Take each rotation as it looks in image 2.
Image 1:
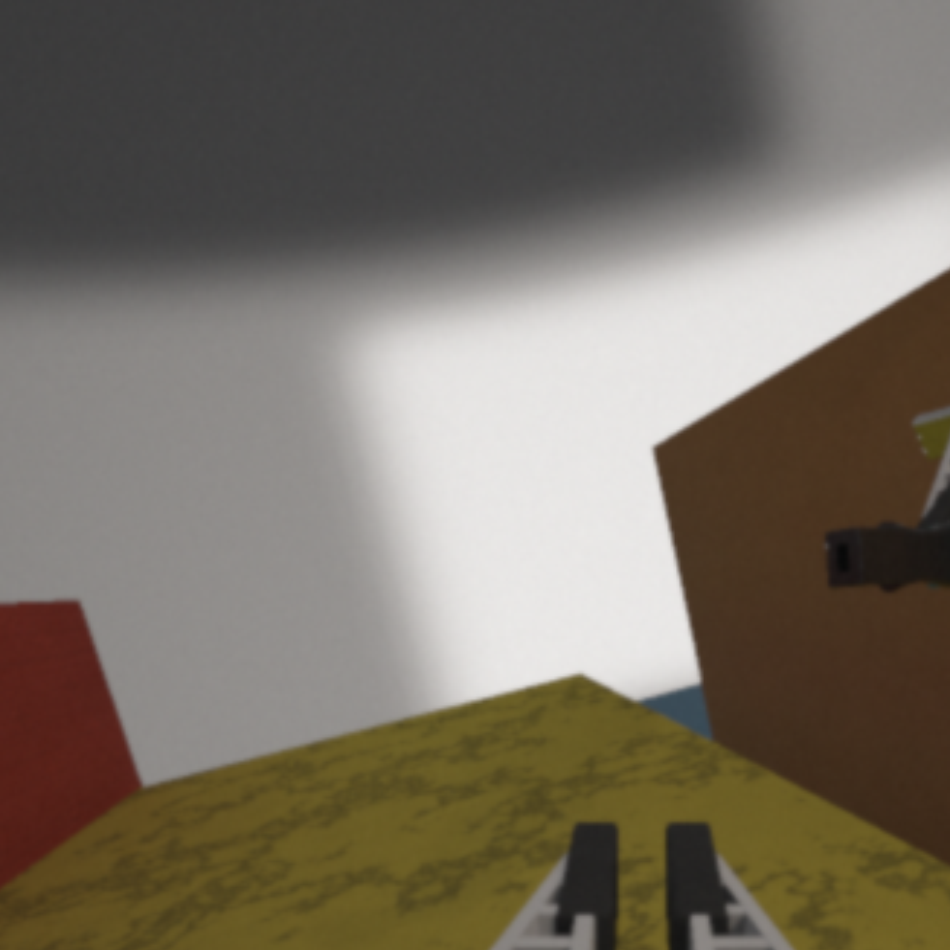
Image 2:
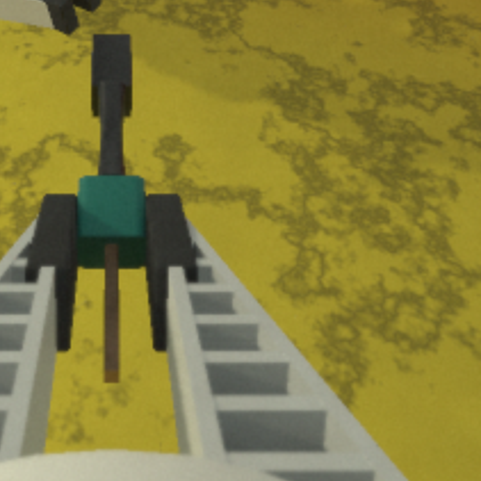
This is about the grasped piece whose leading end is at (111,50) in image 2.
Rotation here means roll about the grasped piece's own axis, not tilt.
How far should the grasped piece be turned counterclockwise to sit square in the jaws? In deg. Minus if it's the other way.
0.0
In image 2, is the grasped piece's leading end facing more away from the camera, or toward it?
away
